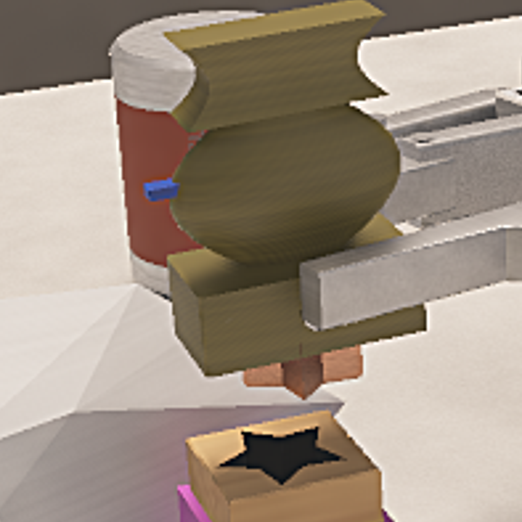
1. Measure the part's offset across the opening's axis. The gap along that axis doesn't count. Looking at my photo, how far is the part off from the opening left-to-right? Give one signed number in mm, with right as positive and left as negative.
+4.6 mm
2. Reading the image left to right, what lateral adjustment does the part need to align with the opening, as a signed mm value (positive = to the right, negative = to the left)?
-4.6 mm
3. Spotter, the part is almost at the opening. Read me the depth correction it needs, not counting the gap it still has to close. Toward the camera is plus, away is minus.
+1.6 mm
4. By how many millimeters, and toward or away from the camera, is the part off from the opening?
1.6 mm away from the camera.
